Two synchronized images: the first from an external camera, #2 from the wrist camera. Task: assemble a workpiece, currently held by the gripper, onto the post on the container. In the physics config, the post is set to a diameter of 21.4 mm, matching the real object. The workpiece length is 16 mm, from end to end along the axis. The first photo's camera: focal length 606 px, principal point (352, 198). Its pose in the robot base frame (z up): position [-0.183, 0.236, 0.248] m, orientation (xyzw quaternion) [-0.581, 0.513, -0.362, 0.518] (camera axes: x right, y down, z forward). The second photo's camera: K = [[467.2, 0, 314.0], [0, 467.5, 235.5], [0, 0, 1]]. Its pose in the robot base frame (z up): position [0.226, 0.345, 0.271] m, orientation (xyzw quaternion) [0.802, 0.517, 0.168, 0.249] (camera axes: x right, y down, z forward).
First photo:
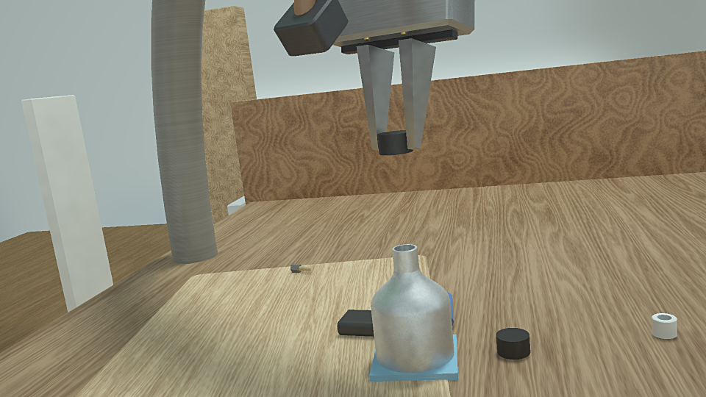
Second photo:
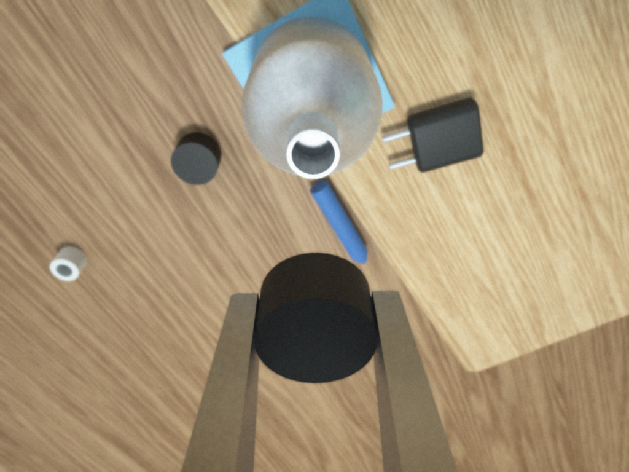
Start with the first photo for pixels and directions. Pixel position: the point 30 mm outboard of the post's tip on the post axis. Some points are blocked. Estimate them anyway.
(401, 213)
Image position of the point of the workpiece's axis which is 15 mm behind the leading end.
(394, 134)
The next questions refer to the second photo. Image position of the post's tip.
(313, 155)
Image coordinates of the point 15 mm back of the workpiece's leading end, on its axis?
(316, 339)
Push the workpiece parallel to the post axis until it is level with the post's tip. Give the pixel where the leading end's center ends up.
(312, 157)
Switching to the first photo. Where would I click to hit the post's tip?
(404, 247)
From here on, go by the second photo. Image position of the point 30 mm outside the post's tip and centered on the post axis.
(314, 193)
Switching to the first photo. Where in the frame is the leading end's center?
(396, 152)
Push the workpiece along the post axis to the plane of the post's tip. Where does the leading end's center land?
(405, 247)
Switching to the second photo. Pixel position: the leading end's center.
(315, 295)
